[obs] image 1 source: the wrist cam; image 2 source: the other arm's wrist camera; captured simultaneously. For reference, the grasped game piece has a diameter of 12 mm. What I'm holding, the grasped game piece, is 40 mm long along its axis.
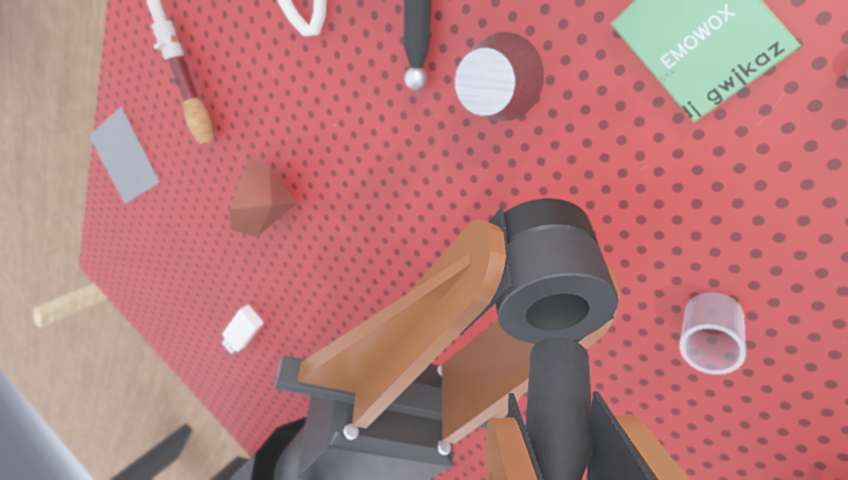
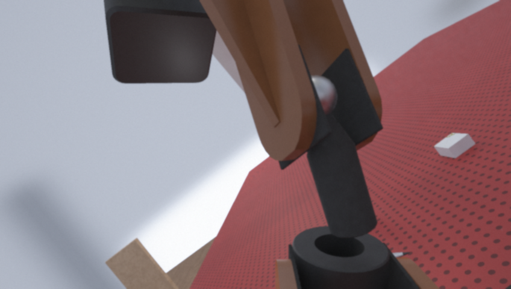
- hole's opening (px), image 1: (557, 312)
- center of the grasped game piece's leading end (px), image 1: (559, 355)
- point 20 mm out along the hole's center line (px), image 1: (580, 401)
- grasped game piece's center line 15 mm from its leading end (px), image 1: (558, 415)
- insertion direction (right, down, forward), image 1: [-0.02, -0.72, 0.69]
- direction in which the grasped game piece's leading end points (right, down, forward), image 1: [0.23, -0.58, 0.78]
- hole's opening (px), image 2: (338, 244)
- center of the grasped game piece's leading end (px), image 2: (353, 227)
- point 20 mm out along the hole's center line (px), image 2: (340, 174)
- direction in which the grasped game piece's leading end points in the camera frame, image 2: [0.31, 0.95, 0.10]
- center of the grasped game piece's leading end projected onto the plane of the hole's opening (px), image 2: (352, 253)
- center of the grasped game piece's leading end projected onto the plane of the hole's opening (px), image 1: (552, 327)
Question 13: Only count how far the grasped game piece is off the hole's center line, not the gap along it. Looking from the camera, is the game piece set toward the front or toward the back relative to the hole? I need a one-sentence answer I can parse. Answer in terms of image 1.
It is set toward the back.
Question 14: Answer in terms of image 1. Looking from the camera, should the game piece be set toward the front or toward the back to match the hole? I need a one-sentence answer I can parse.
It should be set toward the front.
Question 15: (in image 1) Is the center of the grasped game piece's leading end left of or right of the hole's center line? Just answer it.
left
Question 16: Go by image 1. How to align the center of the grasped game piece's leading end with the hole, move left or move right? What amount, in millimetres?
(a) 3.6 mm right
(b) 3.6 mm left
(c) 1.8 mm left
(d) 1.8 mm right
d
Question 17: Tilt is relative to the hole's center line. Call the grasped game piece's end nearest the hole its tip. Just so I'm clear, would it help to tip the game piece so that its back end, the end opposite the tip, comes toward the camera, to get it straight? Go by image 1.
No
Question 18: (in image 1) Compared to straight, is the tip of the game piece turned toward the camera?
No
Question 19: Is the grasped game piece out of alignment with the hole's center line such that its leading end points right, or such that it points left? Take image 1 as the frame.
right
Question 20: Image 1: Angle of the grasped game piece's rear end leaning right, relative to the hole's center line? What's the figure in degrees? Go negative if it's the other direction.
-10
